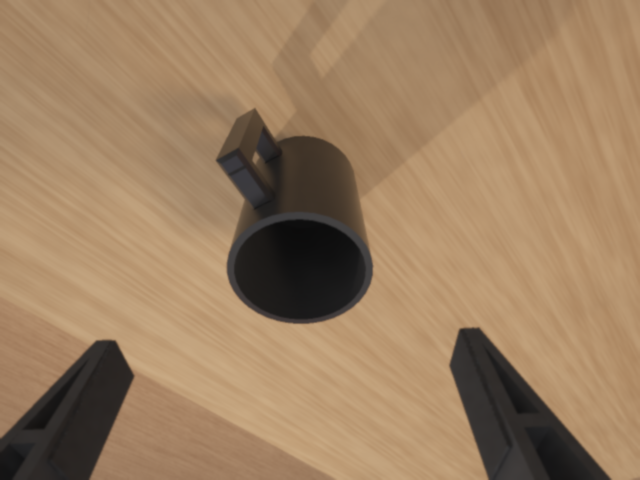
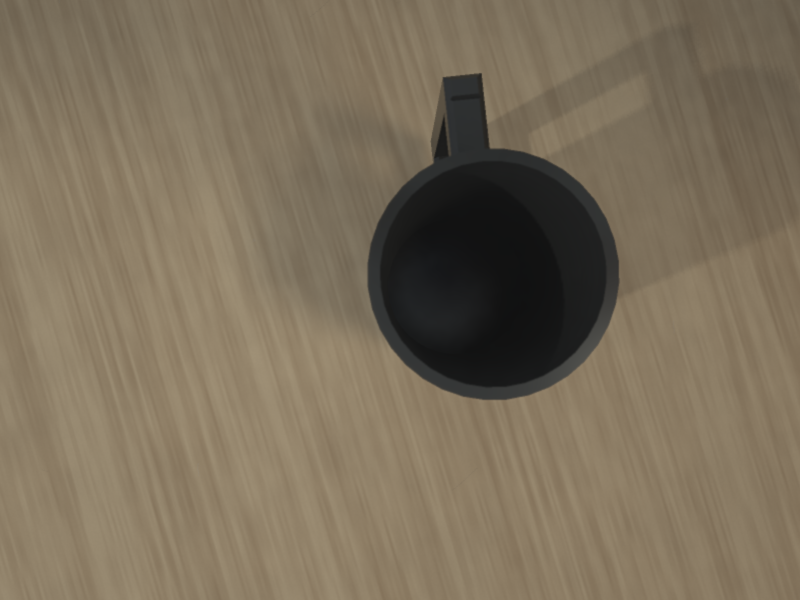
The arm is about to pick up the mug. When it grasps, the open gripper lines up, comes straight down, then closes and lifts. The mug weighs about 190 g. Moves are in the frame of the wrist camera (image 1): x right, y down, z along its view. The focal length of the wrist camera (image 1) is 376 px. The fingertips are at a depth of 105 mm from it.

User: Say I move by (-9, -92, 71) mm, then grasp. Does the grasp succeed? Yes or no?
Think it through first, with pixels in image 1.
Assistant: Open fingertips: (185, 112) and (380, 105)
Their height above the table: 47 mm
Way in: clear.
The fingers overlap it by 30 mm from their tips.
They only catch its edge, so the first finger pushes it aside.
Answer: No

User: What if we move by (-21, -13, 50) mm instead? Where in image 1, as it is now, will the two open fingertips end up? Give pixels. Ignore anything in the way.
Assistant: (137, 288) and (359, 280)

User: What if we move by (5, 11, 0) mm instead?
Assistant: (145, 396) and (472, 385)

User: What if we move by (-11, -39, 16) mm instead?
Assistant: (119, 220) and (402, 210)

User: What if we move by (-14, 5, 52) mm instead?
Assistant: (157, 330) and (376, 323)
